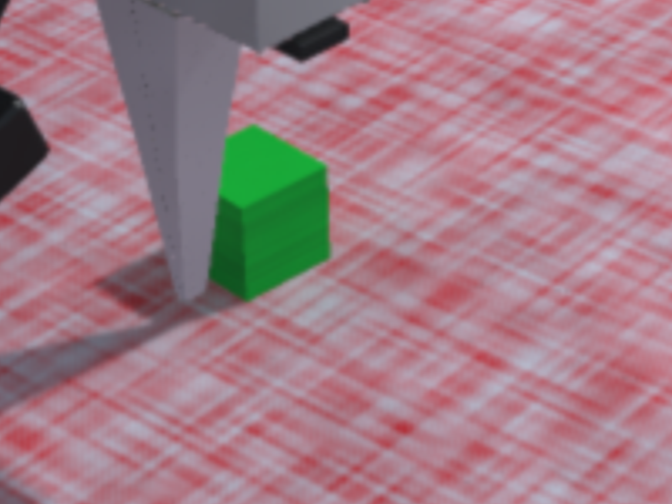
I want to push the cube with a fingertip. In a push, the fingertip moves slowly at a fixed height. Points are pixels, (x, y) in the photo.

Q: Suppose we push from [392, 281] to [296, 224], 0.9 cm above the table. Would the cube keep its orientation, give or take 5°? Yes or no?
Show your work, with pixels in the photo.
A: In the photo, it goes mostly left.
The center of mass is at [250, 212]. Projected to the push's height, it's at [251, 234].
The push's line passes above the center of mass.
Pushing left, above the center of mass, turns it counterclockwise.
Answer: No
